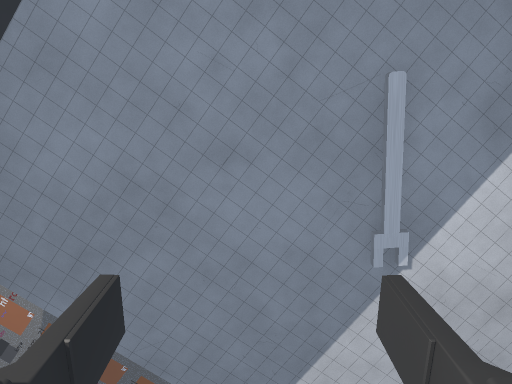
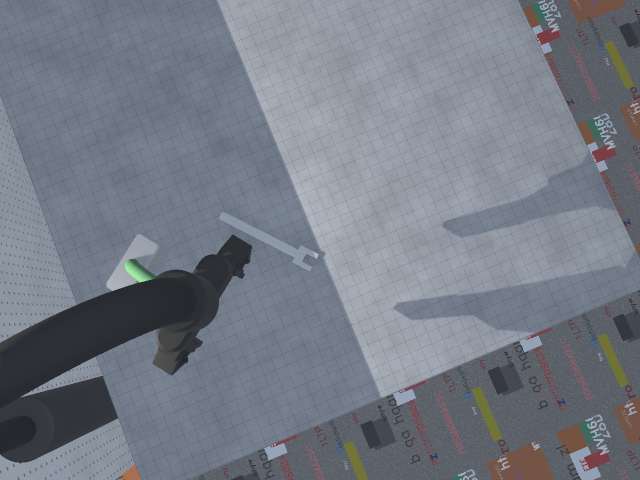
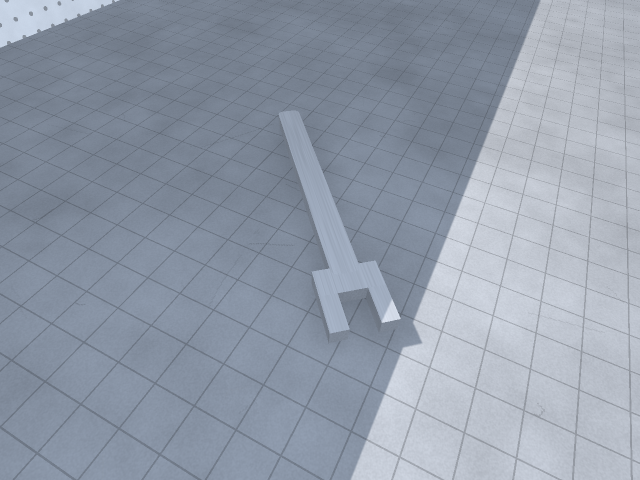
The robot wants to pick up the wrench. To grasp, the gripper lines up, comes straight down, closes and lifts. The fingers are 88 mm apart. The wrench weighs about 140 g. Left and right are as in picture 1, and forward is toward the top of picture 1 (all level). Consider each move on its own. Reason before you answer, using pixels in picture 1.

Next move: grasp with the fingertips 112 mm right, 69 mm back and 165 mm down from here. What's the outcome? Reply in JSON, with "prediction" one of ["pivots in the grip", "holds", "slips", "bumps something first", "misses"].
Open fingertips: (332, 264) and (434, 264)
Their height above the table: 4 mm
Way in: clear.
The fingers overlap it by 4 mm from their tips.
Width at the pads: 28 mm
Once gripped, the pads press on it head-on.
Weight: about 140 g
Center of mass: (391, 183), 67 mm horizontally from the middle of where it's gripped
The pads can hold that.
Answer: {"prediction": "holds"}

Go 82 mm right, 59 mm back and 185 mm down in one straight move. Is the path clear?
Path of the gripper's tip: (251, 303) to (343, 245)
Height above the table: 169 mm to -16 mm
After 185 mm, a finger hits the wrench at (393, 236).
Answer: No.

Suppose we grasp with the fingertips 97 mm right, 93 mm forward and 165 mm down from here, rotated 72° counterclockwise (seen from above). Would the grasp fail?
Open fingertips: (359, 121) and (408, 1)
Their height above the table: 3 mm
Way in: clear.
The fingers overlap it by 4 mm from their tips.
They only catch its edge, so the first finger pushes it aside.
Answer: Yes

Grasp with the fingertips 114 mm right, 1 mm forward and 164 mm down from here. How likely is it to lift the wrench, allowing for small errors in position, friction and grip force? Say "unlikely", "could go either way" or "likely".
Open fingertips: (338, 185) and (448, 186)
Their height above the table: 4 mm
Way in: clear.
The fingers overlap it by 3 mm from their tips.
Width at the pads: 14 mm
Once gripped, the pads press on it head-on.
Weight: about 140 g
Center of mass: (391, 183), 1 mm horizontally from the middle of where it's gripped
The pads can hold that.
Answer: likely
